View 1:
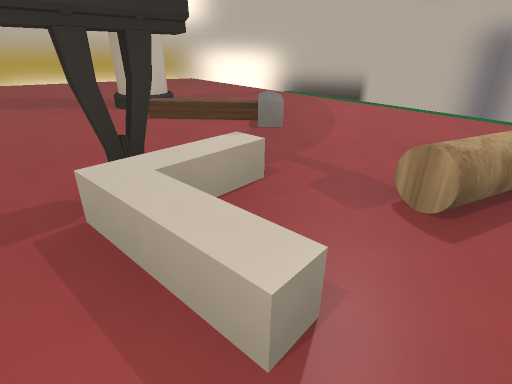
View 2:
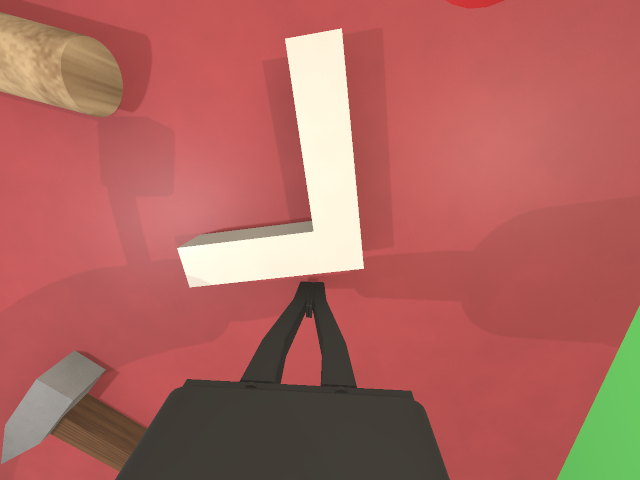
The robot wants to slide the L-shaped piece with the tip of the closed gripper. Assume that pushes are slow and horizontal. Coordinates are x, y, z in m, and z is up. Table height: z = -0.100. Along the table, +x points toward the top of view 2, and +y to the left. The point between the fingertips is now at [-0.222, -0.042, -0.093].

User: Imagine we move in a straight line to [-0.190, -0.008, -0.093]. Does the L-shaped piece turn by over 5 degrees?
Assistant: Yes
